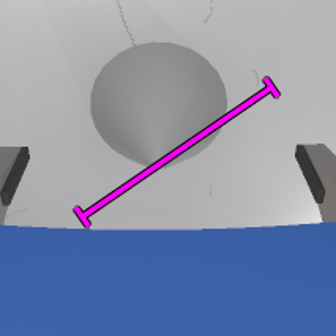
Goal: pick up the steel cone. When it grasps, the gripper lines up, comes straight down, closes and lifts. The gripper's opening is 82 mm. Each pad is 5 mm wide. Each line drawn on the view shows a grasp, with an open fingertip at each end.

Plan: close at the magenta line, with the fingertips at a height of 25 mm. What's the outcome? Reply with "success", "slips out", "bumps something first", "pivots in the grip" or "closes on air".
slips out
